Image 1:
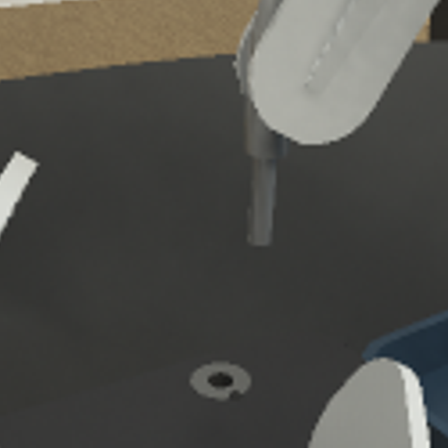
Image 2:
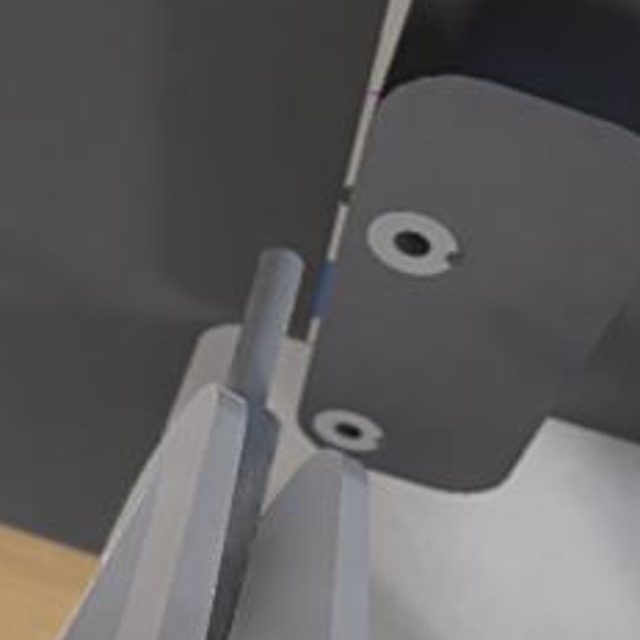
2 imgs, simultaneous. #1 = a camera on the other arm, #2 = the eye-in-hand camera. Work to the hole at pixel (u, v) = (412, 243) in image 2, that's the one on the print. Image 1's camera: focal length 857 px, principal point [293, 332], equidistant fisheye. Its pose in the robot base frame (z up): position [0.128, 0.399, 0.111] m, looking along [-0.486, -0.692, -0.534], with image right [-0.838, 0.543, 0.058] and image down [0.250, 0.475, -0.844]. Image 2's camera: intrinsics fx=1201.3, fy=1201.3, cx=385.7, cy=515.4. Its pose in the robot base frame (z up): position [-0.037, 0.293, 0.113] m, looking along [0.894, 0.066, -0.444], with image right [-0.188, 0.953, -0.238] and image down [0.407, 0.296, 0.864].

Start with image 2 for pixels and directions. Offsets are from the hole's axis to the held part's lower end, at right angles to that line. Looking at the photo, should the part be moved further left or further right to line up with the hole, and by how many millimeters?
Further right, 12.0 mm
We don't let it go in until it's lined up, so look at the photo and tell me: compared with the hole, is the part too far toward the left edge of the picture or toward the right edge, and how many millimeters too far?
Toward the left edge, 12.0 mm
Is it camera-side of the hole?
Yes.
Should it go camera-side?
No.
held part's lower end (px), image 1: [259, 243]
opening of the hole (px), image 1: [220, 380]
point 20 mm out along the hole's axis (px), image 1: [222, 276]
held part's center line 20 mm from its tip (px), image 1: [266, 138]
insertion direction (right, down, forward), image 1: [-0.06, 0.84, 0.53]
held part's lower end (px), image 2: [283, 257]
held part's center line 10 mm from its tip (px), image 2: [259, 344]
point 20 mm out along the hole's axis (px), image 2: [368, 390]
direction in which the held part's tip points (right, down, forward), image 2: [0.18, -0.88, 0.43]
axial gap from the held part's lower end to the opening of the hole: 17.4 mm
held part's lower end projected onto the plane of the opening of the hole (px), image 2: [331, 124]
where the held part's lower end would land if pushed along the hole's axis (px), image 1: [255, 327]
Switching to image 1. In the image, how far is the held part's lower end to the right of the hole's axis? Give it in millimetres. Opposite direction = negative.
5.9
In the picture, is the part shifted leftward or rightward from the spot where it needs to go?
It's shifted rightward.
